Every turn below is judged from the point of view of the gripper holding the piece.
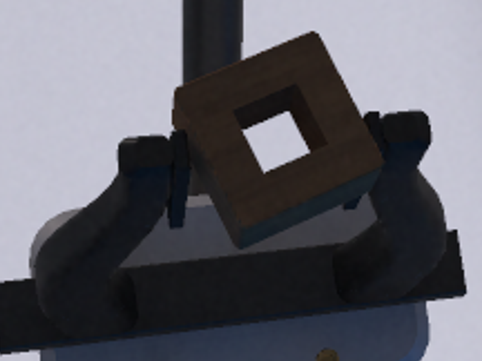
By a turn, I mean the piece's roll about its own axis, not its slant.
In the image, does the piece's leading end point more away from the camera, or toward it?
Toward
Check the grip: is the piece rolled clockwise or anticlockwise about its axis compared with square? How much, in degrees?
19° clockwise
